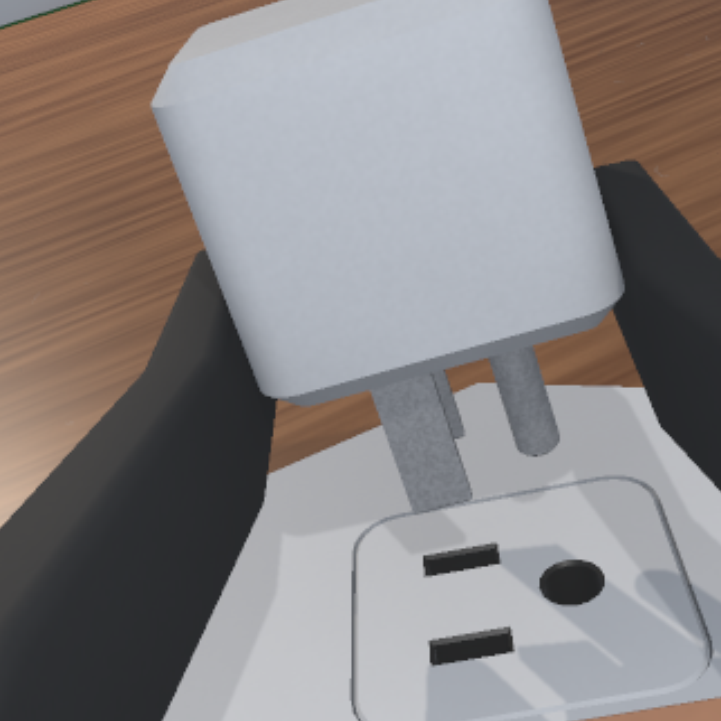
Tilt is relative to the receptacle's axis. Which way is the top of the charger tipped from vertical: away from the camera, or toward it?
away
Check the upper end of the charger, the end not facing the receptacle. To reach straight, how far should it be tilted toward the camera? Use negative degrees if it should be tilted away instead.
5°
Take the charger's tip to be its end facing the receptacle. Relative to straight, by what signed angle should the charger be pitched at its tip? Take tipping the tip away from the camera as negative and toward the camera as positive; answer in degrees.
-5°
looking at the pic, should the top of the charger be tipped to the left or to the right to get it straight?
right
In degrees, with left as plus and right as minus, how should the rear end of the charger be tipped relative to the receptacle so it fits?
-5°
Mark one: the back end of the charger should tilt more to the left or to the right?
right
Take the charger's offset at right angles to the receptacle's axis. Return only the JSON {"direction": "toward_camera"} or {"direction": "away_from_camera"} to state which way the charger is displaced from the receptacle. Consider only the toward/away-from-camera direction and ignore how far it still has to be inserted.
{"direction": "away_from_camera"}
